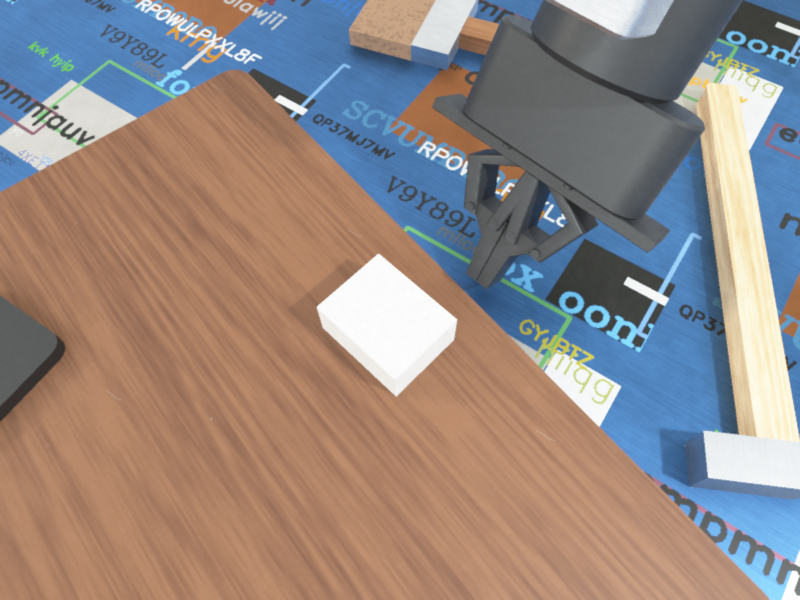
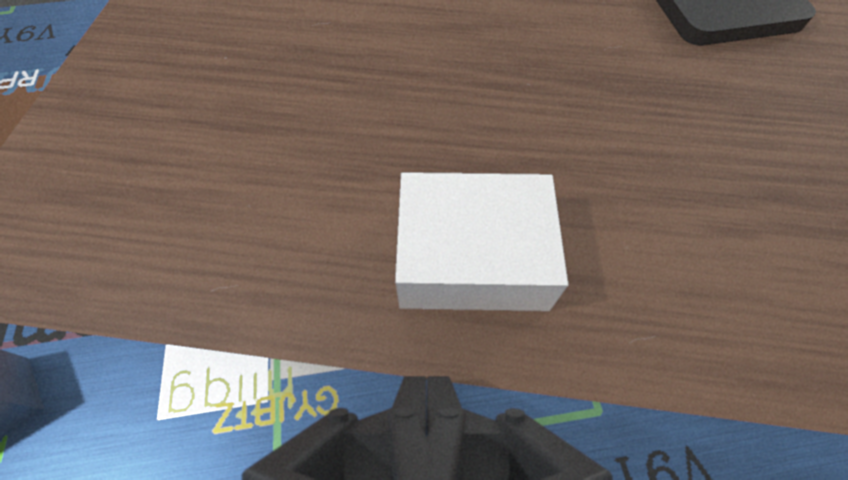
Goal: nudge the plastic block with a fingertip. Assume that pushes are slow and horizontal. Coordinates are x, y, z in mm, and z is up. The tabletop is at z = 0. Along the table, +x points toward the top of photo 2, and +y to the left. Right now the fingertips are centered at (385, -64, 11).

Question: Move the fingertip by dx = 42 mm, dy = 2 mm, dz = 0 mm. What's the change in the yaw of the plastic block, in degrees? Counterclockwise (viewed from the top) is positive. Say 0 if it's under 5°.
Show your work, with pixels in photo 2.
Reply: The push goes from (426, 402) to (419, 275).
In photo 2, it goes mostly up.
The center of mass is at (475, 241).
The push's line passes left of the center of mass.
Pushing up, left of the center of mass, turns it clockwise.
Answer: -18

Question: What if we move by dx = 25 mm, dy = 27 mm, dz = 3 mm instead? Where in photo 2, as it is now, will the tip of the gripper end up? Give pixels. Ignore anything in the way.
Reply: (343, 321)

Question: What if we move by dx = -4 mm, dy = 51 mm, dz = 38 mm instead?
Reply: (203, 396)
